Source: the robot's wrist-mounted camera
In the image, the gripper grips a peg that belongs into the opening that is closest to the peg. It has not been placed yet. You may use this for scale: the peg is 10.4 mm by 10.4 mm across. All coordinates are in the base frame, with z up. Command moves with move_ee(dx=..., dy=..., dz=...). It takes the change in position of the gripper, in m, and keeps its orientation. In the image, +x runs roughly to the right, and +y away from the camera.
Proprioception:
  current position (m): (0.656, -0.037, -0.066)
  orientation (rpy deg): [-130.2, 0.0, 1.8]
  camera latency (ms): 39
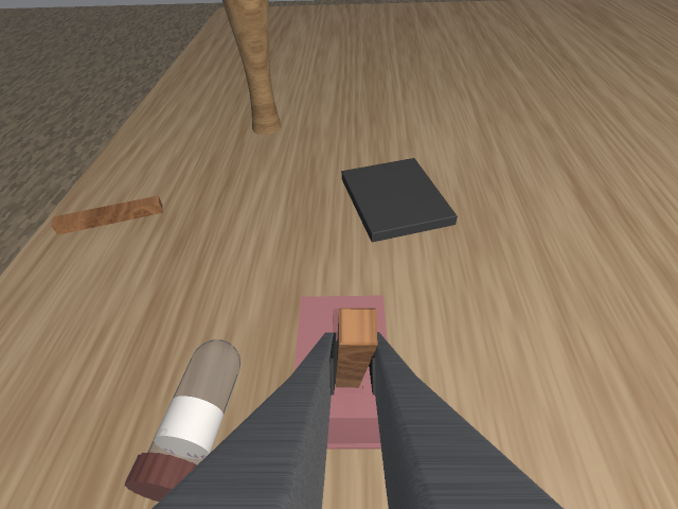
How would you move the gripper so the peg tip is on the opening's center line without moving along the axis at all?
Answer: move_ee(dx=0.002, dy=0.001, dz=0.000)

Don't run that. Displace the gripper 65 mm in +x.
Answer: move_ee(dx=0.065, dy=0.000, dz=0.000)
